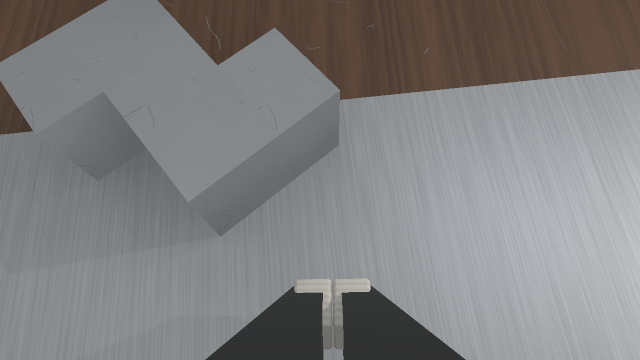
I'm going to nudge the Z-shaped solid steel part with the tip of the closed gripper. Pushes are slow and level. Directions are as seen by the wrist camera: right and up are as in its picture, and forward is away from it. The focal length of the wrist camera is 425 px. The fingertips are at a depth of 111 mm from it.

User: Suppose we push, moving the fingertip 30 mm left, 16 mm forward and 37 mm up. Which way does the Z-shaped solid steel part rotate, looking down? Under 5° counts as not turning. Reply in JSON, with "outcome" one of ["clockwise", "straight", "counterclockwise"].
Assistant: {"outcome": "straight"}

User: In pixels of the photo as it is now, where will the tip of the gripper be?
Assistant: [230, 153]
